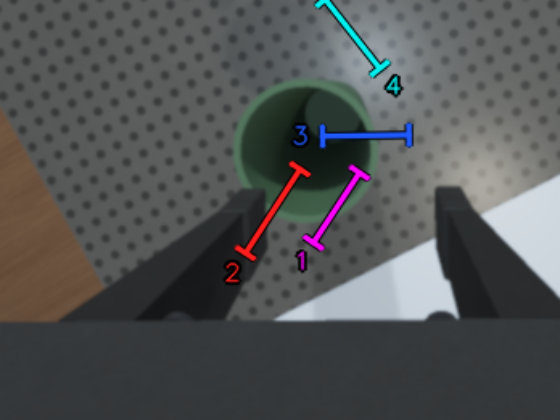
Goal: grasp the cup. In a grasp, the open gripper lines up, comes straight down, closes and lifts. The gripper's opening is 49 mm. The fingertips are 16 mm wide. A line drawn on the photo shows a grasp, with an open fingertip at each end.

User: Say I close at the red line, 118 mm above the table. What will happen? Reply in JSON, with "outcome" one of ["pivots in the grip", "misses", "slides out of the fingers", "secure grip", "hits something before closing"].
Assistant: {"outcome": "misses"}
